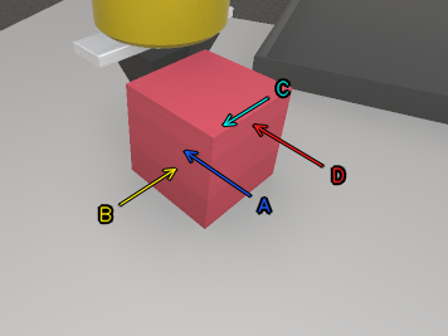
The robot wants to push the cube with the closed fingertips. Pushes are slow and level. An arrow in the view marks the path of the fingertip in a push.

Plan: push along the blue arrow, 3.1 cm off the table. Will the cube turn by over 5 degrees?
Yes

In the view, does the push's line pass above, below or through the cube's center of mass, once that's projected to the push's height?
Below it

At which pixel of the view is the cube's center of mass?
(205, 132)

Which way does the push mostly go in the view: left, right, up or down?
left
